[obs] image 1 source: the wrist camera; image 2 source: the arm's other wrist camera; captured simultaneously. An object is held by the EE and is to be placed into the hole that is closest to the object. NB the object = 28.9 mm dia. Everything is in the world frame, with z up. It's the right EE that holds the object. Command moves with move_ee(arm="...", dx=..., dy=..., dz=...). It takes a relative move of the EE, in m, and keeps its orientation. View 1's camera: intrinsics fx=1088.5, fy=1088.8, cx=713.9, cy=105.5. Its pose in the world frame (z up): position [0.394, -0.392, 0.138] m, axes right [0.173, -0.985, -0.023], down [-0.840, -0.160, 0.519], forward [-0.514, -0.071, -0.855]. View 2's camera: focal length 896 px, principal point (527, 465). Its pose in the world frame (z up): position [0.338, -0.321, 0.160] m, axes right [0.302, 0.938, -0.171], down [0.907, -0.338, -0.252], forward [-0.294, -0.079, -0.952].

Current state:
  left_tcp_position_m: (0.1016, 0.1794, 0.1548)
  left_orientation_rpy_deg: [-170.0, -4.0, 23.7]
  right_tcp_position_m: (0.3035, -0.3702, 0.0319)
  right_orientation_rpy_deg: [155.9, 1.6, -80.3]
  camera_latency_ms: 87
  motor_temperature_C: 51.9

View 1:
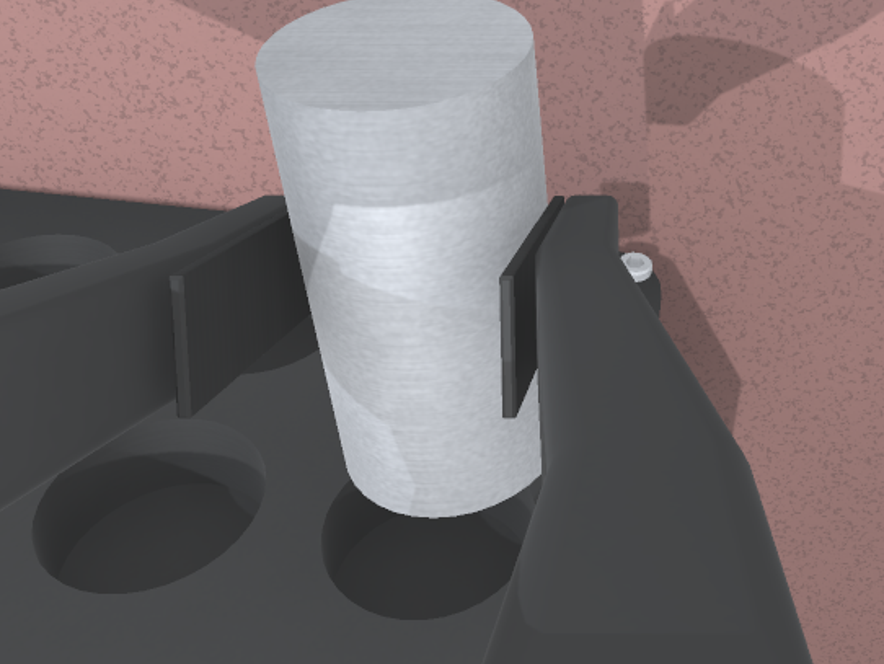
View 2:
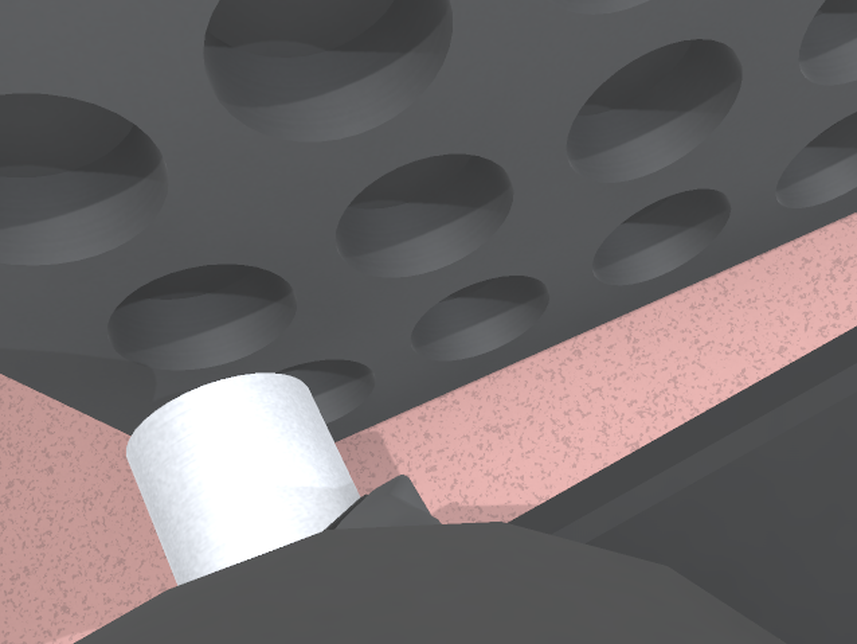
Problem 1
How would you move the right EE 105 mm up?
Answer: move_ee(arm="right", dx=0.0000, dy=0.0000, dz=0.1050)

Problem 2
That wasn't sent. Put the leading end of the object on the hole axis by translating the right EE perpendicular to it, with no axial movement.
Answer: move_ee(arm="right", dx=-0.0002, dy=0.0033, dz=0.0023)
